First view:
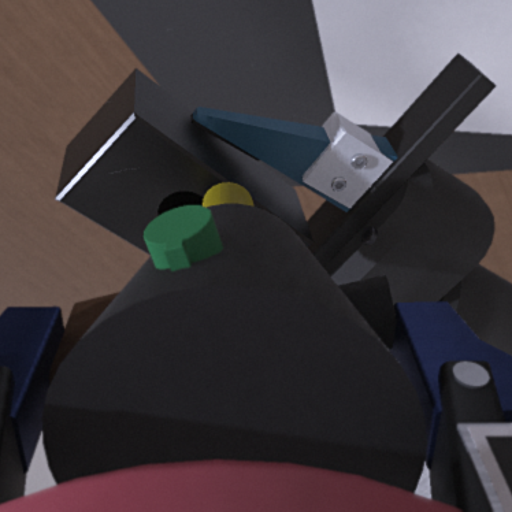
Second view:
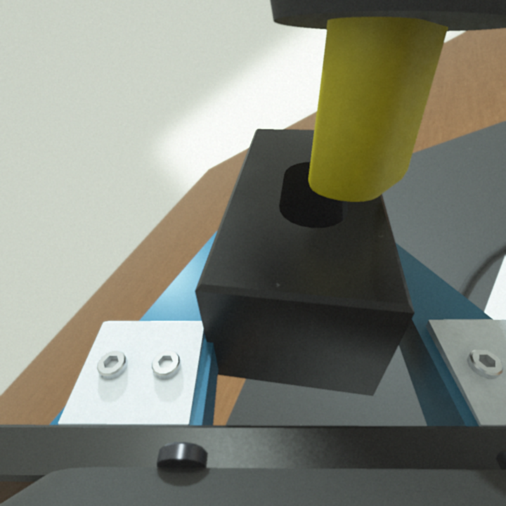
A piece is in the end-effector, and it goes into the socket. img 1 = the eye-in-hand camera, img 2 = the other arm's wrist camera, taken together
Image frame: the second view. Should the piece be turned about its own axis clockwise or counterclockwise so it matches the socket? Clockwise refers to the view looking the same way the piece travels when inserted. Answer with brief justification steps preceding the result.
Across its leading end, its midline runs from (330, 172) to (390, 187)
Matched to the socket, that would run from (326, 177) to (391, 182)
So it's rolled about 31° clockwise
So: counterclockwise
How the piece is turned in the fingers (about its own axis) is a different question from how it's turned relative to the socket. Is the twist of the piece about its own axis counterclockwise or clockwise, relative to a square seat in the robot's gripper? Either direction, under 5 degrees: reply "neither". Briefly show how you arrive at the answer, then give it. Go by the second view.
Across its leading end, its midline runs from (330, 172) to (390, 187)
Square in the fingers, that would run from (335, 171) to (386, 189)
So it's rolled about 15° counterclockwise
So: counterclockwise
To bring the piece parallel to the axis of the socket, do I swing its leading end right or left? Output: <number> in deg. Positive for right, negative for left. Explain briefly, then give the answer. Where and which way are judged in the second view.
Leading end at (359, 179)
20 mm back along its center line: (388, 37)
If it were straight, that would be at (389, 39)
The difference has a component of 0.9 px right
At about 8.07 px/mm, that's 0.9 / 8.07 = 0.1 mm
Its tail end leans asin(0.1 / 20) = 0° that way
So: 0
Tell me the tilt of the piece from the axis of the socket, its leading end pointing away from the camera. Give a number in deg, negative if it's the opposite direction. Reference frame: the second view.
-10
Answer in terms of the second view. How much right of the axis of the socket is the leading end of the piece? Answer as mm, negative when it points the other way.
7.5
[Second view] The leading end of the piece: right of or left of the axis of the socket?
right
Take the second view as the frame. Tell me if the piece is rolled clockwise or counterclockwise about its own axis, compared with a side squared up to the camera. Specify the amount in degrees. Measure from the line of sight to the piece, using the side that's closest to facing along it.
clockwise, 20 degrees
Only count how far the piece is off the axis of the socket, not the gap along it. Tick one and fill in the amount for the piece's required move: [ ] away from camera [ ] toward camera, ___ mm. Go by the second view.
Away from camera, 2.5 mm
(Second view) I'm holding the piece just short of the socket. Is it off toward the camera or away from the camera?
It's off toward the camera.
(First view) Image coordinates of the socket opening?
(201, 223)
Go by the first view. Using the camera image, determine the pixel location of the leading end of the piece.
(234, 223)
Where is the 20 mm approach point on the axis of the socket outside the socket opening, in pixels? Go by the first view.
(208, 282)
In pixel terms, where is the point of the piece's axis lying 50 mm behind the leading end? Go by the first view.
(235, 381)
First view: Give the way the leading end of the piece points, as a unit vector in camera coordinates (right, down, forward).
[-0.01, -0.44, 0.90]
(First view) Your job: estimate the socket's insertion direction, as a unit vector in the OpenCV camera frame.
[-0.12, -0.56, 0.82]
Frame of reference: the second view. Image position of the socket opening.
(313, 190)
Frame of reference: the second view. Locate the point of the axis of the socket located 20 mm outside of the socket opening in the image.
(326, 71)
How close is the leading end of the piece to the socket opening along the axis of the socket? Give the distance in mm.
4.5 mm
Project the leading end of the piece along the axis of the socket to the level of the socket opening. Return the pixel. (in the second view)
(354, 202)
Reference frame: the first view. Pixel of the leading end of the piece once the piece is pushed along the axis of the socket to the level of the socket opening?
(232, 211)
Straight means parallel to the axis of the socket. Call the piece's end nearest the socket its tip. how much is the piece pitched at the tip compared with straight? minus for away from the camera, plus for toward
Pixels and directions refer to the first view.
-9°
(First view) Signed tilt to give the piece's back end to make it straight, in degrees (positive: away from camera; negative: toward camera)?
+9°
